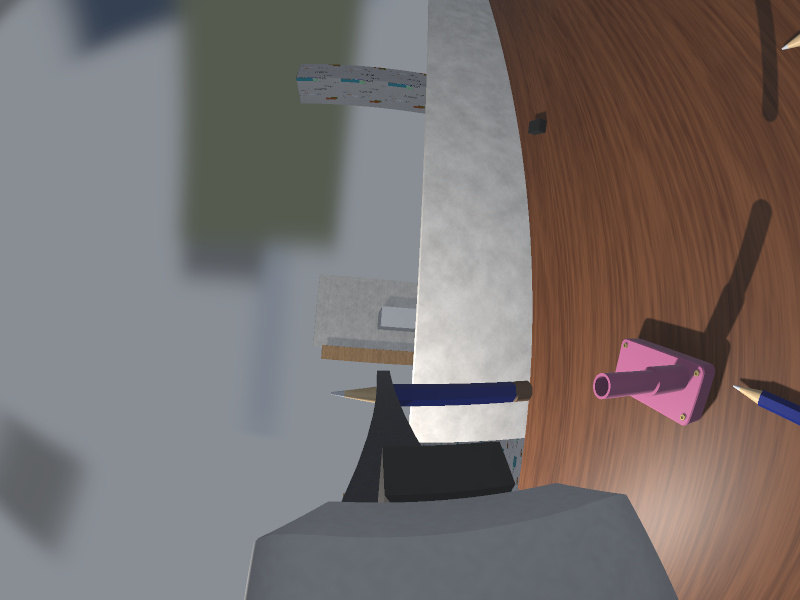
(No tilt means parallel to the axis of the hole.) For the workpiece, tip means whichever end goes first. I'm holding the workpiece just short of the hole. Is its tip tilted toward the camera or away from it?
Toward the camera.
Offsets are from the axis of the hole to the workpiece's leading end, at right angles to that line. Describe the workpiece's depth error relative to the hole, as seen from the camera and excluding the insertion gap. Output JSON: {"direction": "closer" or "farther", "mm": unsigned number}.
{"direction": "farther", "mm": 5}
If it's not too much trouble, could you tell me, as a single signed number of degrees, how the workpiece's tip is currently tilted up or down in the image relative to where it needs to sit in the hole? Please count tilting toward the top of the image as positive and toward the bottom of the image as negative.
+2°
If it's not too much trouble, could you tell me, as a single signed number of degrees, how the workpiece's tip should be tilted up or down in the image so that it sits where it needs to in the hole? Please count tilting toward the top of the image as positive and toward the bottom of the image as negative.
-2°
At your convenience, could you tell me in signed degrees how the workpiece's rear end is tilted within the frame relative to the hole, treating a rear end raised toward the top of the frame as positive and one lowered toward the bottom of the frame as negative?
-2°
